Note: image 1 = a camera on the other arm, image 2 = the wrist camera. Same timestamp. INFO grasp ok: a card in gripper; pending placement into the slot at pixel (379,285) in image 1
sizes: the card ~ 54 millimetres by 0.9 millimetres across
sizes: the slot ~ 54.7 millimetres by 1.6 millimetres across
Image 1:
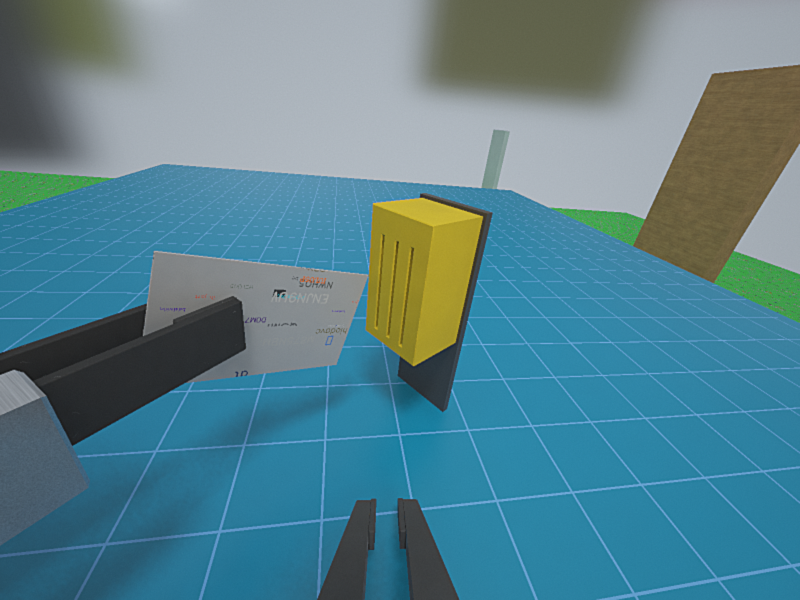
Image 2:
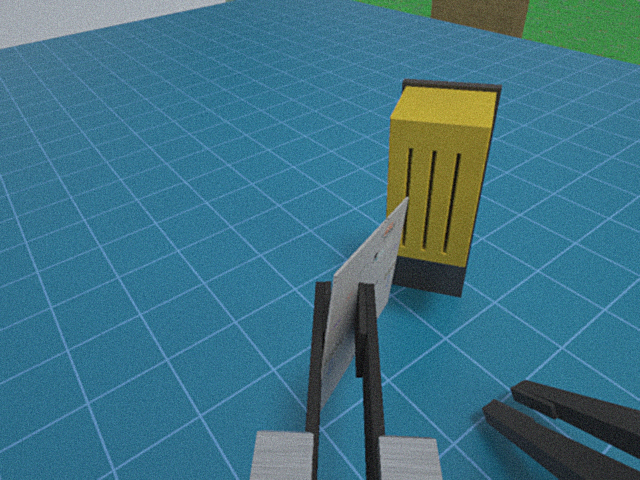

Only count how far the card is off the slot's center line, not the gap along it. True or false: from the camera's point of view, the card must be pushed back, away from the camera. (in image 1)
False
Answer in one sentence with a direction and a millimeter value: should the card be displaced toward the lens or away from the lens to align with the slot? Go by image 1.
It should be displaced 10.1 mm toward the lens.
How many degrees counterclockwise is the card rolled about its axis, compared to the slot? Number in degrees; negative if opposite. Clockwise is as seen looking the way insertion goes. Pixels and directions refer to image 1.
-4
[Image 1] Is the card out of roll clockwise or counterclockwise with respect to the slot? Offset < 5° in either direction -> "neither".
neither
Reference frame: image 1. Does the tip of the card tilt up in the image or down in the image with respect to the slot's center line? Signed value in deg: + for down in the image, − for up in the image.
16
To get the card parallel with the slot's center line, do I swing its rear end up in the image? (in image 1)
No
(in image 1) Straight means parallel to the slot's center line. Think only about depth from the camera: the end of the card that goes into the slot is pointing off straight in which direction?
Away from the camera
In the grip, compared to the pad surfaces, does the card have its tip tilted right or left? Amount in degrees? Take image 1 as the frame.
Right, 21°
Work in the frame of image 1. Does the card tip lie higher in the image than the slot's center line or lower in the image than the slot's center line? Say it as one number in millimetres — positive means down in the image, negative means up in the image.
13.4
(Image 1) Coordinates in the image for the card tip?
(351, 321)
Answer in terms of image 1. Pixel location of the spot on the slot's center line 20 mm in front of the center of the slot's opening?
(348, 295)
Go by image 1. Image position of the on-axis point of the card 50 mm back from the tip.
(253, 323)
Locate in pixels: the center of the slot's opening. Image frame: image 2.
(406, 201)
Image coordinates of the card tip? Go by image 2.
(396, 252)
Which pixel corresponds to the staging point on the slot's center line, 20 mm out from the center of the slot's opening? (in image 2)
(397, 226)
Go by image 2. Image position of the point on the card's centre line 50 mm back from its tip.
(362, 300)
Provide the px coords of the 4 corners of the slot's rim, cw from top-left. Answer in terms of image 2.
(408, 150), (412, 150), (404, 245), (401, 245)
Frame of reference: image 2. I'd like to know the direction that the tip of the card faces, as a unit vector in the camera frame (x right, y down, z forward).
[0.40, -0.34, 0.85]
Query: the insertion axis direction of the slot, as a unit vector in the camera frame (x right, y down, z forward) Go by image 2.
[0.33, -0.61, 0.72]
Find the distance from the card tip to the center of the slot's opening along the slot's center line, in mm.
17.4 mm
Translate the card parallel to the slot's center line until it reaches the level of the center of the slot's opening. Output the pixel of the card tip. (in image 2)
(404, 229)
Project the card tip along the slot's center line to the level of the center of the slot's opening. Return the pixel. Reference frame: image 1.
(376, 312)
